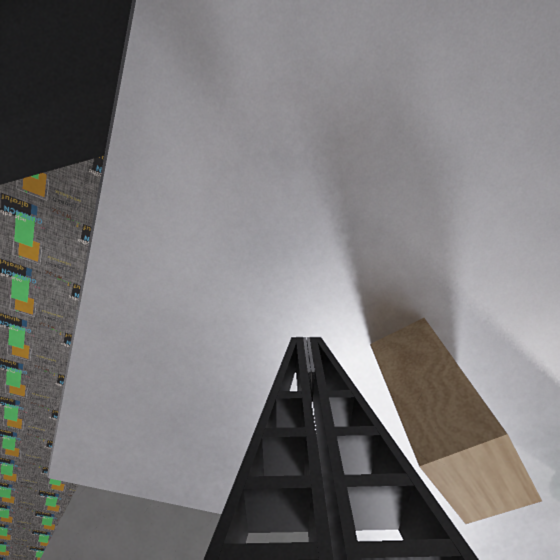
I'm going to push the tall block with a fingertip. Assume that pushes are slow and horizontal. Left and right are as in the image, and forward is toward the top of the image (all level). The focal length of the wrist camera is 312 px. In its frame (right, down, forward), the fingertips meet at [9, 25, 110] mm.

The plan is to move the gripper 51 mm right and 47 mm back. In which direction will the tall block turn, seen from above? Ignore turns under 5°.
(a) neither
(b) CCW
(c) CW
b

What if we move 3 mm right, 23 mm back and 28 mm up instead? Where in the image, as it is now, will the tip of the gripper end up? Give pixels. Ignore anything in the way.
[321, 472]

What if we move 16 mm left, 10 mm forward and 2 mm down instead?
[260, 326]

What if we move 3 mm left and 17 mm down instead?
[293, 322]

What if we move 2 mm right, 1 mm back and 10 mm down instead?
[308, 335]

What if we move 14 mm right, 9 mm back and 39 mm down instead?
[327, 308]

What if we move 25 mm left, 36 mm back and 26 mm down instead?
[244, 373]
